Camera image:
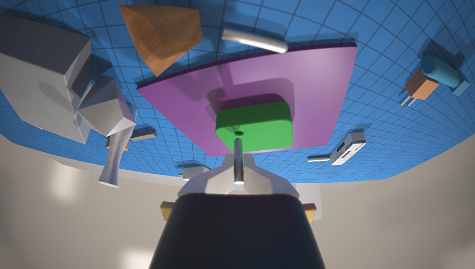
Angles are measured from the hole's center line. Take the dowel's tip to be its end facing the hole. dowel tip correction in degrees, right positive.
2
